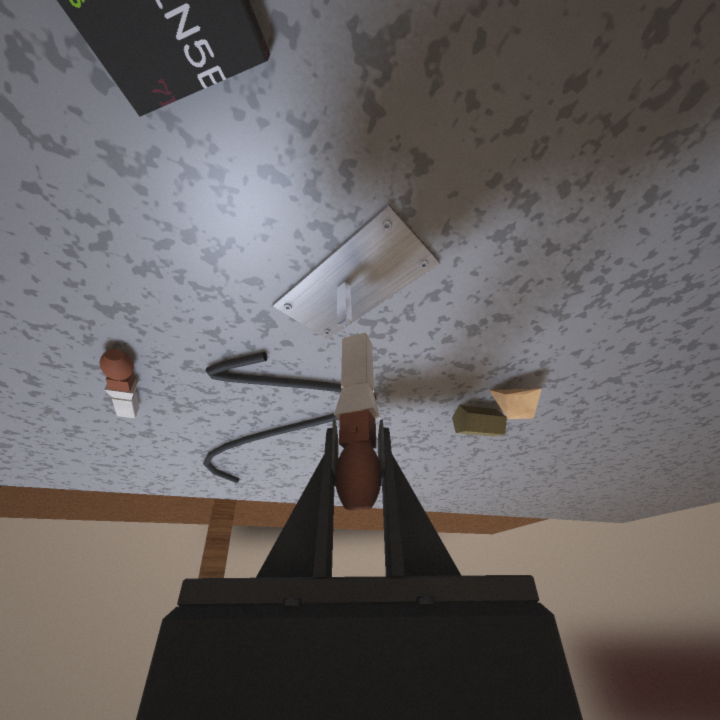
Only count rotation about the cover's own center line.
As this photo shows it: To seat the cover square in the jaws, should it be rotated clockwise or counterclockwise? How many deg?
Clockwise, 20°
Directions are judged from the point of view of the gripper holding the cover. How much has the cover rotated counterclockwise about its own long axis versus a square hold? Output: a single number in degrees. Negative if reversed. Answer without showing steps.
20
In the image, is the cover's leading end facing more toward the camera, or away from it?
Away
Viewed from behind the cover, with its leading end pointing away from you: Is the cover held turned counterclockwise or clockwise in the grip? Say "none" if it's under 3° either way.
Counterclockwise
